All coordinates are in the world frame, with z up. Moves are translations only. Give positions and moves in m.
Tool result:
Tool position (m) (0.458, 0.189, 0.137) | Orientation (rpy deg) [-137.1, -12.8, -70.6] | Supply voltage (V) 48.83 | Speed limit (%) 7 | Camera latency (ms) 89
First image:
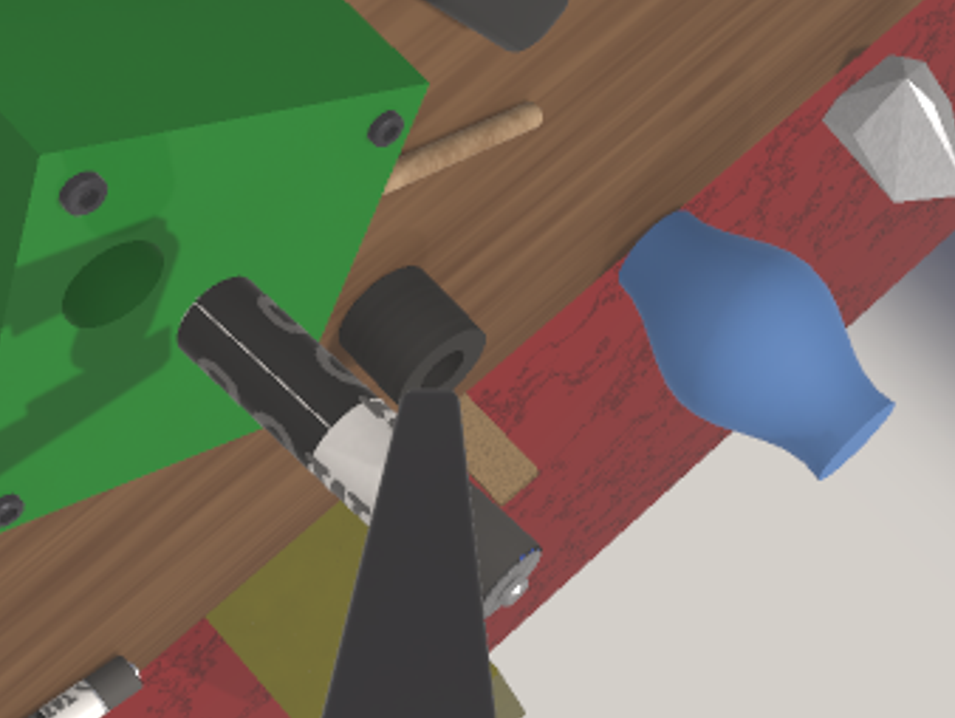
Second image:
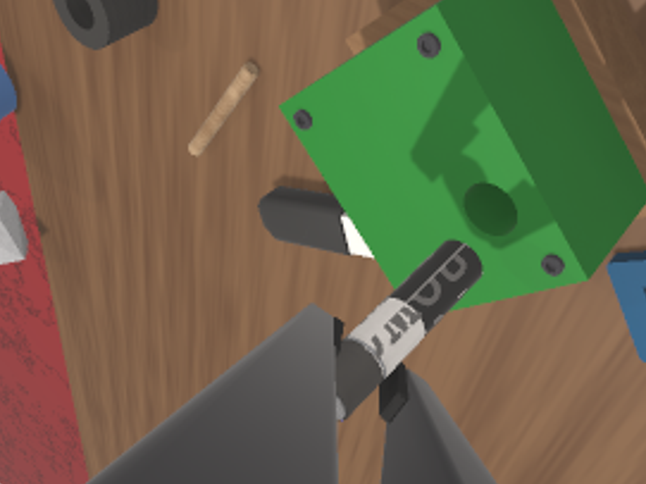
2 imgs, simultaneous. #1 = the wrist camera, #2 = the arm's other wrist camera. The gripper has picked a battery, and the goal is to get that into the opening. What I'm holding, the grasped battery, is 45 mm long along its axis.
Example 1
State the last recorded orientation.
[-137.1, -12.8, -70.6]
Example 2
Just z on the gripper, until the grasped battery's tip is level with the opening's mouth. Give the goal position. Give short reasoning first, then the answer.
Now at (0.458, 0.189, 0.137)
Move by (0.000, 0.000, -0.011)
x: 0.458 + 0.000 = 0.458
y: 0.189 + 0.000 = 0.189
z: 0.137 - 0.011 = 0.126
So: (0.458, 0.189, 0.126)
